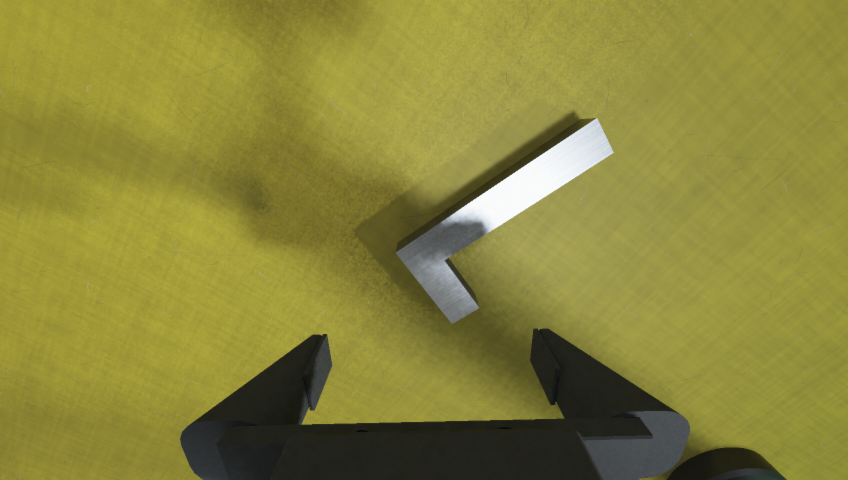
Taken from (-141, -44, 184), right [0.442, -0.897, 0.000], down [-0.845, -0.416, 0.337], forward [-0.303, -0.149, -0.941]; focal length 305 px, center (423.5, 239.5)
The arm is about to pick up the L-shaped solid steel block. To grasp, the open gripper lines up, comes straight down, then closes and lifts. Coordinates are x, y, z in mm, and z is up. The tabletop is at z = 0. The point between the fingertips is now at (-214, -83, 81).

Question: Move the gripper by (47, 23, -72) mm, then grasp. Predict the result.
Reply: A finger hits the L-shaped solid steel block on the way in.

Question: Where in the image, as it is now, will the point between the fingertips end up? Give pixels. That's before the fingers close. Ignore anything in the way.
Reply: (428, 187)

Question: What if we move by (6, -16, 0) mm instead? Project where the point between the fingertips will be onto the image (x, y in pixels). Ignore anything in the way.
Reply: (472, 349)

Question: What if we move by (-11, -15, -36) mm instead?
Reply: (444, 328)

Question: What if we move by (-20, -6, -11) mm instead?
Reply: (421, 367)
